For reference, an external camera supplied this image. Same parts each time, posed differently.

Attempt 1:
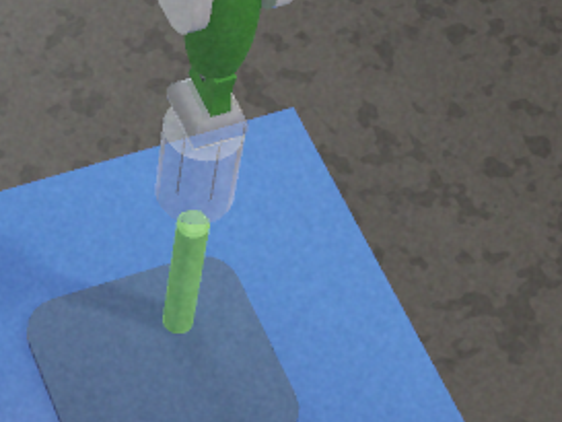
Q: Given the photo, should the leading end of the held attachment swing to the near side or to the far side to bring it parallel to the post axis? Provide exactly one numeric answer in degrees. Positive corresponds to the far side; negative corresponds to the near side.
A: 0.2

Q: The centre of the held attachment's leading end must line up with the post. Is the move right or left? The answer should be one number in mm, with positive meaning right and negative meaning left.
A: 0.7

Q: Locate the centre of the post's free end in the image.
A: [193, 221]

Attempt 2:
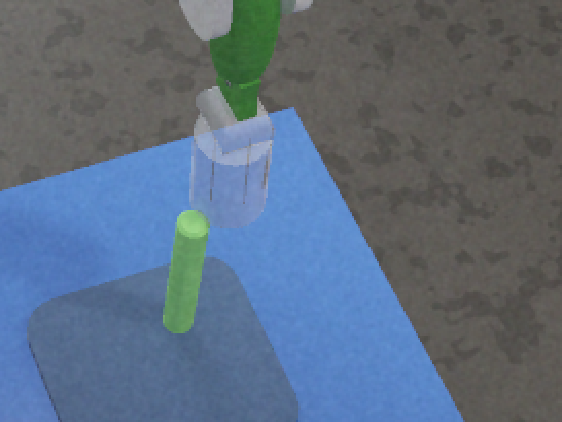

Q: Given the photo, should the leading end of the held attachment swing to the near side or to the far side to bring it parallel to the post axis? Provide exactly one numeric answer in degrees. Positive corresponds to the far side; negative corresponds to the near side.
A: 1.3

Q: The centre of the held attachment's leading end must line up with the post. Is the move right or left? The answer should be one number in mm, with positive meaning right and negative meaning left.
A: -6.0

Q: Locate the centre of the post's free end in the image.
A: [193, 221]

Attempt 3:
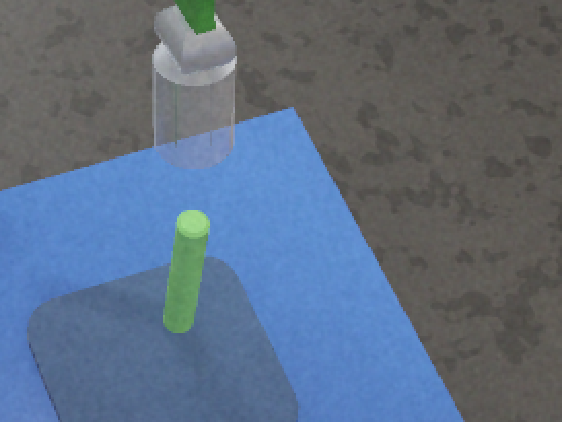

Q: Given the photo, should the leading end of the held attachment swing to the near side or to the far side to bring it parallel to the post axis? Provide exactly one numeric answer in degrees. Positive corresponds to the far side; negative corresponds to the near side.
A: 9.9

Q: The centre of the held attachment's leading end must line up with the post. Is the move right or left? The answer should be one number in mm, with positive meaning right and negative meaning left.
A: 2.4

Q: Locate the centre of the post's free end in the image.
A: [193, 221]
